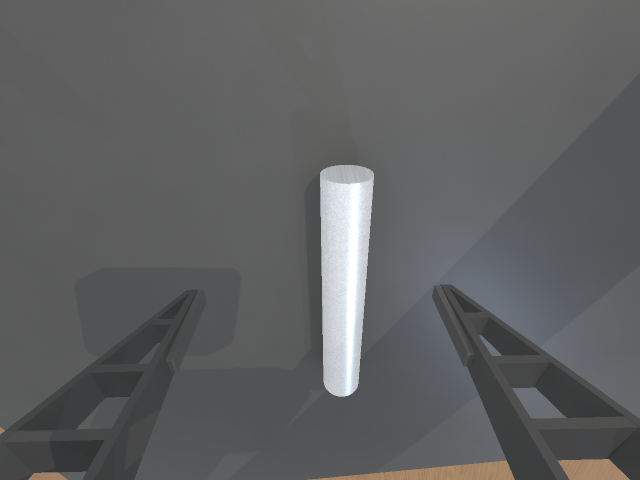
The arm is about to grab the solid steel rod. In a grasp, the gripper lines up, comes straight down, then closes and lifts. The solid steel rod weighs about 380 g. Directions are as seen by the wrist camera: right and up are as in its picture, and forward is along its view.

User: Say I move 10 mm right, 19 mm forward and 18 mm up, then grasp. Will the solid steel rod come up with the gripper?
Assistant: No

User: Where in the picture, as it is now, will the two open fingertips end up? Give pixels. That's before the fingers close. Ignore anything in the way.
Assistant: (246, 245) and (441, 241)

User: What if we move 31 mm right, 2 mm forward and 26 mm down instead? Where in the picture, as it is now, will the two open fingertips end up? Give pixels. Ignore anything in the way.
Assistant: (290, 363) and (512, 358)
